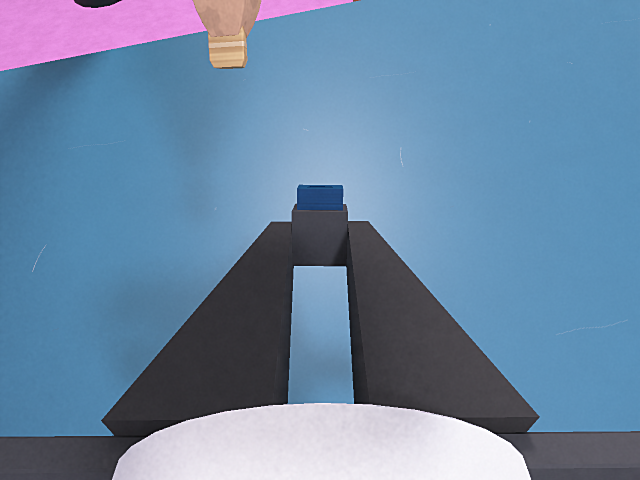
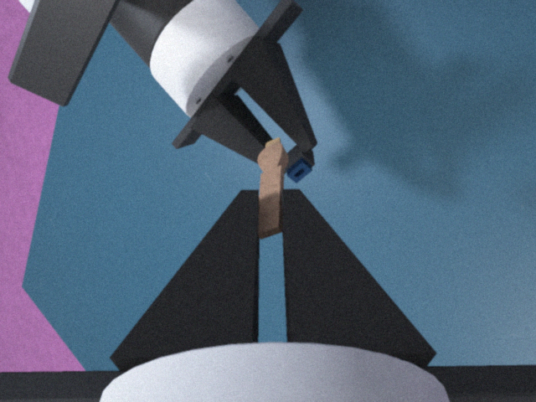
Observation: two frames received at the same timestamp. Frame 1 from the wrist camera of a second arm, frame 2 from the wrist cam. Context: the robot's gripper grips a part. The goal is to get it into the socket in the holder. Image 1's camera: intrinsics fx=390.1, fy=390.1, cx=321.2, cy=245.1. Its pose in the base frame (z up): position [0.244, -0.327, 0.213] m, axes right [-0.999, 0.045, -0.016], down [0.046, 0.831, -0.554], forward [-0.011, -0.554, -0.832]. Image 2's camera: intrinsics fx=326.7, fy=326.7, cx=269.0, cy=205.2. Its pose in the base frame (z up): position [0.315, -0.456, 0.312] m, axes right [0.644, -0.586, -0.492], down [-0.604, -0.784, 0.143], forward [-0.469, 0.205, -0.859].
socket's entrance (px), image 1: (320, 186)
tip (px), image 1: (230, 67)
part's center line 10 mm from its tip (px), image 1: (227, 10)
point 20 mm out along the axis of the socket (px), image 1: (320, 119)
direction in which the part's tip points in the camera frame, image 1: [-0.01, 0.96, 0.28]
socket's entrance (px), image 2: (299, 173)
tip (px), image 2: (274, 141)
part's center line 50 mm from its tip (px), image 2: (270, 206)
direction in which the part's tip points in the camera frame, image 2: [0.04, -0.64, 0.77]
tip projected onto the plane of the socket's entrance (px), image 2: (275, 116)
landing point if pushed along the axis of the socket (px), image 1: (238, 209)
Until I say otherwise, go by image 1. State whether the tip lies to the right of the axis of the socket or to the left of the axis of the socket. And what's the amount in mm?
left, 21.2 mm
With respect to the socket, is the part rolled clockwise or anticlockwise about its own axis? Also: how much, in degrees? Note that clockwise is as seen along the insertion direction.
clockwise, 20°
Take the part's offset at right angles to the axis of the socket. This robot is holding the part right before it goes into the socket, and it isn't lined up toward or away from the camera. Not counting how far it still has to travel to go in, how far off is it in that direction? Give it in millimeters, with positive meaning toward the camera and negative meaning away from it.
+35.0 mm
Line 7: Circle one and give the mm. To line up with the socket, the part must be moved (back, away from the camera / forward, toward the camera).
Back, away from the camera, 35.0 mm
